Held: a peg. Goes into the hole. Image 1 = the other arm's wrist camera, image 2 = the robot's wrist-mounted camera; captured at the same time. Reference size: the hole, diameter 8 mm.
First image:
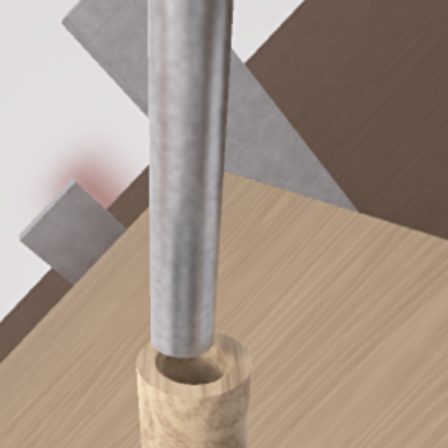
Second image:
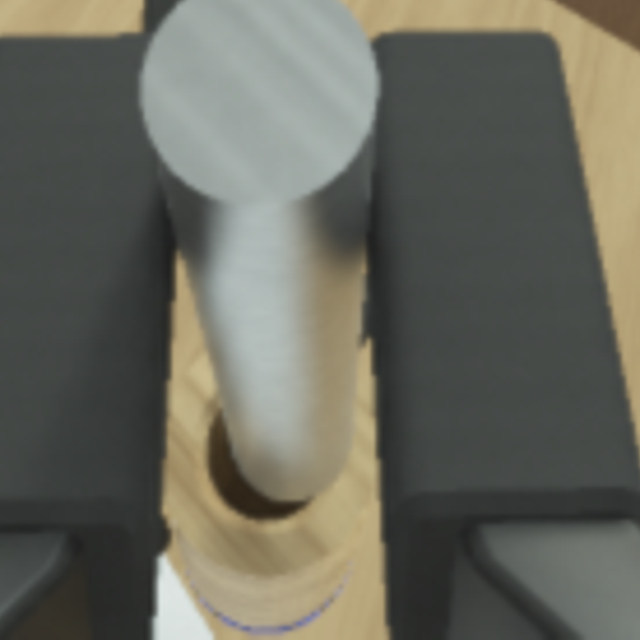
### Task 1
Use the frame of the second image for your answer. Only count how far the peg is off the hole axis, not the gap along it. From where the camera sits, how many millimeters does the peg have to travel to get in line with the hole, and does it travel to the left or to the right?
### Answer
1.5 mm, to the left
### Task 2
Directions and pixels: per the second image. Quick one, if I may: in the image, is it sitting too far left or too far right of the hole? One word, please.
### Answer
right
